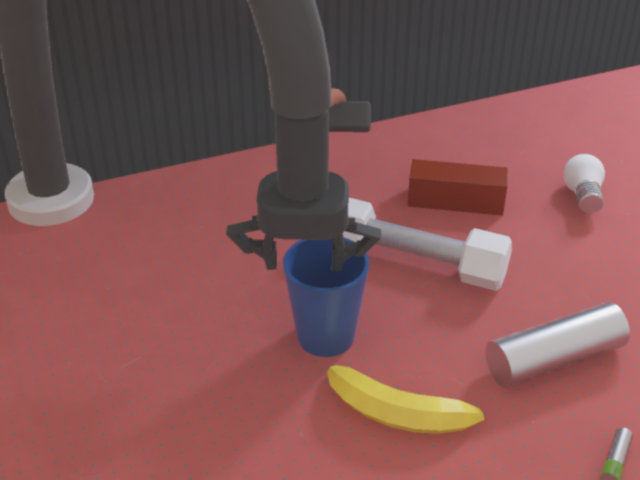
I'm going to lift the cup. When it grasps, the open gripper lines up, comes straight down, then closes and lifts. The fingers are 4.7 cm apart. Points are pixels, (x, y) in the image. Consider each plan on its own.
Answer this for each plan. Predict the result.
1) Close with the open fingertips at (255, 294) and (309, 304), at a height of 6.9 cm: A finger hits the cup on the way in.
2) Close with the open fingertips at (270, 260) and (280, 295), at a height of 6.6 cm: A finger hits the cup on the way in.
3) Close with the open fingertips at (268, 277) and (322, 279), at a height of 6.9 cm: It's held firmly, and lifts cleanly.
